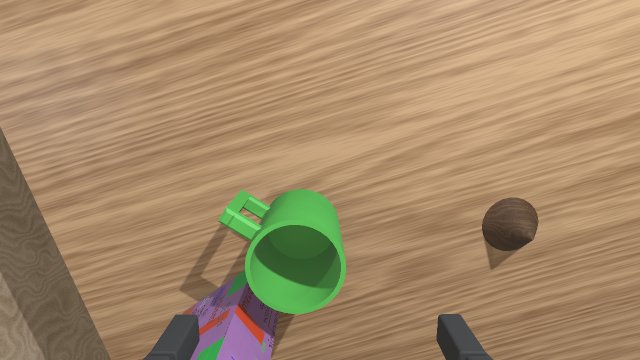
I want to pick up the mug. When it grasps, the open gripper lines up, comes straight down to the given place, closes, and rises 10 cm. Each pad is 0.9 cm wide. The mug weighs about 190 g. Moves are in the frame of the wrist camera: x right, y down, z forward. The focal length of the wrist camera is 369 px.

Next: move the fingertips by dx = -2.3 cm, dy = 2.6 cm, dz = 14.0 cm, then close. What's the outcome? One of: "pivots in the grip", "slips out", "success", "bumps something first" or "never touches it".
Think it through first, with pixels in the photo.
Open fingertips: (229, 288) and (348, 288)
Their height above the table: 6.4 cm
Way in: clear.
The fingers overlap it by 2.5 cm from their tips.
They meet a corner or a slope.
That's too steep for friction to hold.
Answer: slips out

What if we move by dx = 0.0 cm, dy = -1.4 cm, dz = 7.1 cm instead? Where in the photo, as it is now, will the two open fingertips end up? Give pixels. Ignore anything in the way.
(239, 254) and (397, 254)
